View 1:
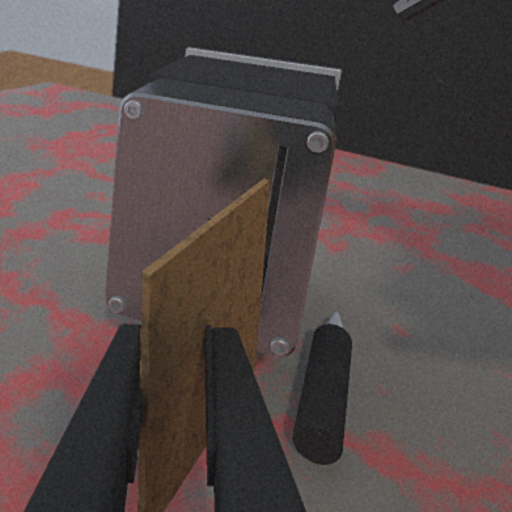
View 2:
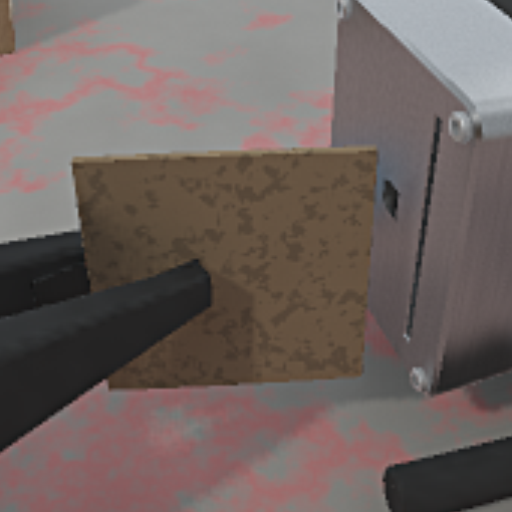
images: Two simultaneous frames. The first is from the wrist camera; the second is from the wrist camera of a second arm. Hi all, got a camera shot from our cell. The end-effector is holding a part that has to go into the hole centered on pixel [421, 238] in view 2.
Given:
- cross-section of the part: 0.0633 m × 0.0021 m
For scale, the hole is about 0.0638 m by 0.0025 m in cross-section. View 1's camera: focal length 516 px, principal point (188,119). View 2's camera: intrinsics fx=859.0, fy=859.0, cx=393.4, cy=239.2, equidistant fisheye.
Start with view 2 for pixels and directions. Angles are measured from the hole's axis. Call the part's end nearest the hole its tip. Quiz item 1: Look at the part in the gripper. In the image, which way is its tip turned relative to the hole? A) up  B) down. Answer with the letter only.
B

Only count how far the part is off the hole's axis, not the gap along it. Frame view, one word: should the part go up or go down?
up

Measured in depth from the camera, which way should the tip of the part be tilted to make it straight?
Away from the camera

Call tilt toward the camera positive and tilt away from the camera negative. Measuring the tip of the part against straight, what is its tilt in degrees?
+11°

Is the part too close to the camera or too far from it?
Too far
